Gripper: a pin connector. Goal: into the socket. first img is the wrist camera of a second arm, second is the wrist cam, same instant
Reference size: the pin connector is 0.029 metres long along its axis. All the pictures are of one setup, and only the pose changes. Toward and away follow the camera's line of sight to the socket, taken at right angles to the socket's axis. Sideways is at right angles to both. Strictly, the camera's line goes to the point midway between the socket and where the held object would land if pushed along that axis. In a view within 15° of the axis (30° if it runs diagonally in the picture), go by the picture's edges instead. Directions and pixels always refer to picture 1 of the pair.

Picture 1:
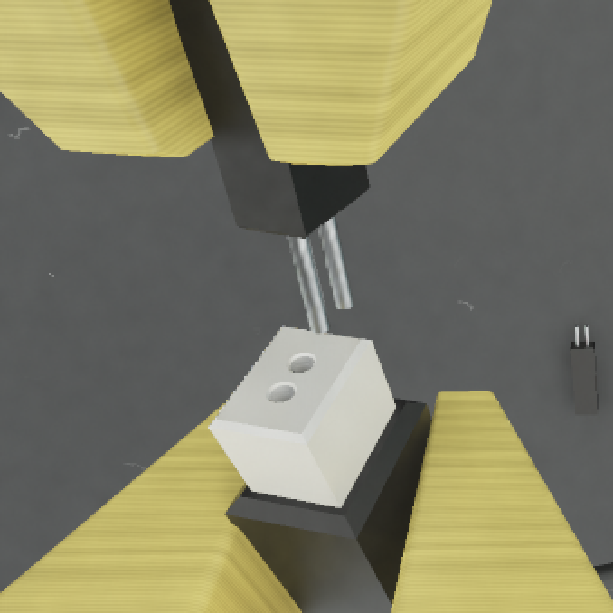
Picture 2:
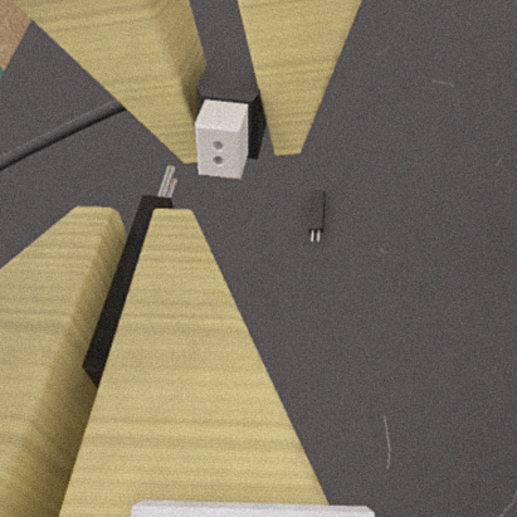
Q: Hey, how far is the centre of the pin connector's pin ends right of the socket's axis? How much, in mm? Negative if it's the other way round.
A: 3.4

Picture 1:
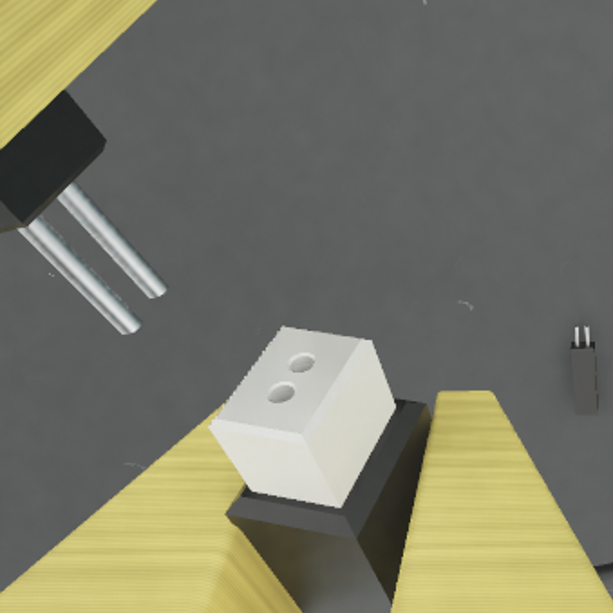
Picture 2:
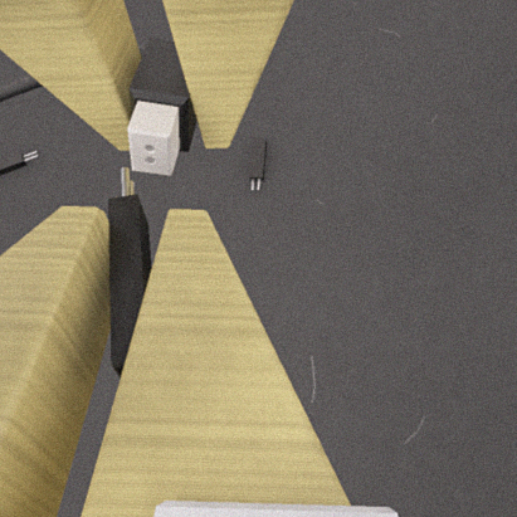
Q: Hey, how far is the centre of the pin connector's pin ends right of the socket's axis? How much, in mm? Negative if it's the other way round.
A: -4.5

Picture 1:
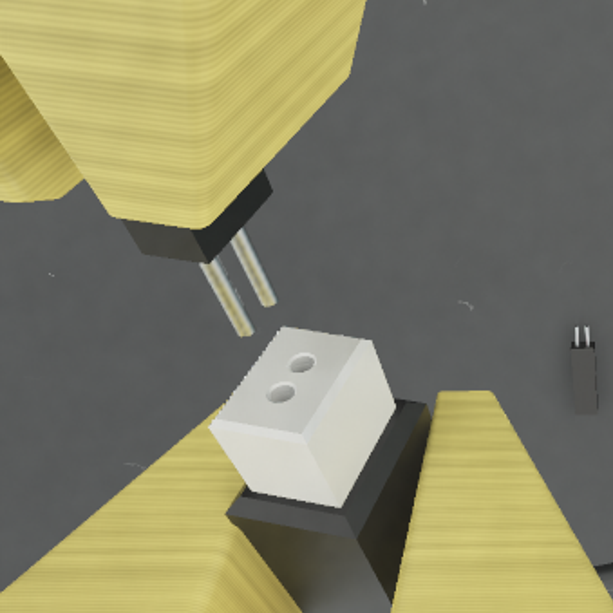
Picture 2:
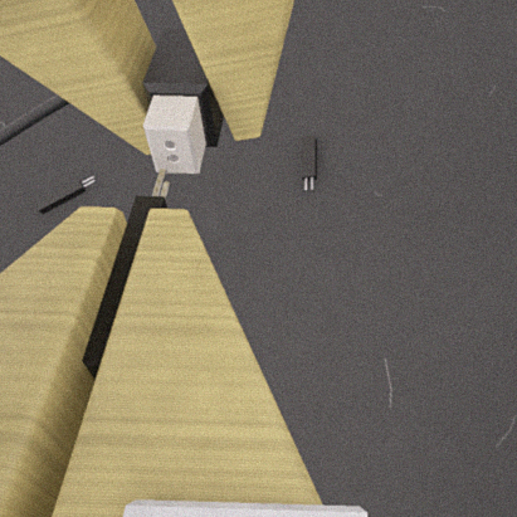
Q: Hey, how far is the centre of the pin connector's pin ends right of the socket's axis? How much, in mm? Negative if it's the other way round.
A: -0.1
